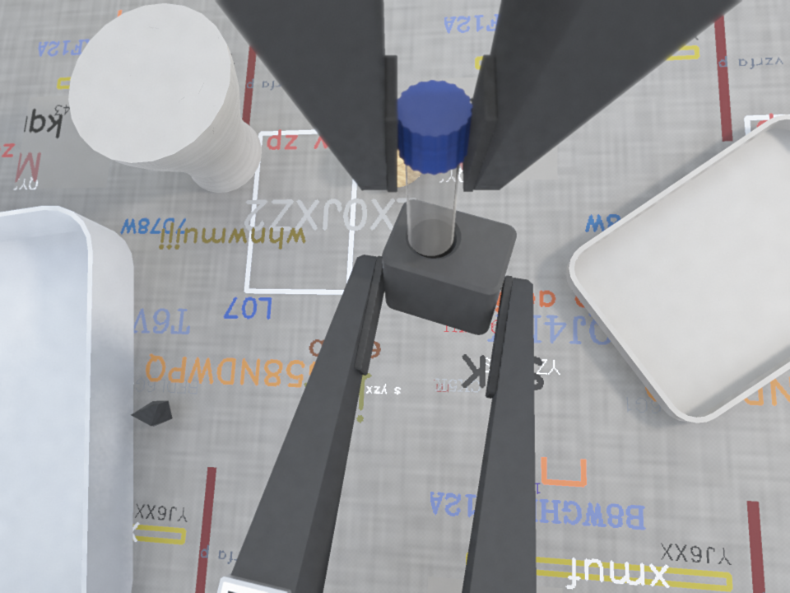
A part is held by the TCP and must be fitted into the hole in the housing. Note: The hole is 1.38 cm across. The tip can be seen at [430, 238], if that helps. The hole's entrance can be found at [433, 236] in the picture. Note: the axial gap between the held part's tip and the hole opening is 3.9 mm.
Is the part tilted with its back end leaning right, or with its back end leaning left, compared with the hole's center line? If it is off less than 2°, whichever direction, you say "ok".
ok
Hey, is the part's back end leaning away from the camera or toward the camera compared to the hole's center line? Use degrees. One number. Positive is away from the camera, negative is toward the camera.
0
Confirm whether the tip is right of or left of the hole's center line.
Left
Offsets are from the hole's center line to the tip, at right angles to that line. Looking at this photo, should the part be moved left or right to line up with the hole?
It should be moved right.
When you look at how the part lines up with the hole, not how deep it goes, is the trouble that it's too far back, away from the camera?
No
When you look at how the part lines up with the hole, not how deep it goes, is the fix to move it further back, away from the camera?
Yes
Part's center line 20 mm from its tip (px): [431, 194]
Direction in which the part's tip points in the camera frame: [0.04, 0.46, 0.89]
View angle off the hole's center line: 34°
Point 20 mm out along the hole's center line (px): [436, 193]
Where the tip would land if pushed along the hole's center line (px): [430, 245]
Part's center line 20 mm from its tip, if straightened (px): [433, 194]
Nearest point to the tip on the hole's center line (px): [433, 228]
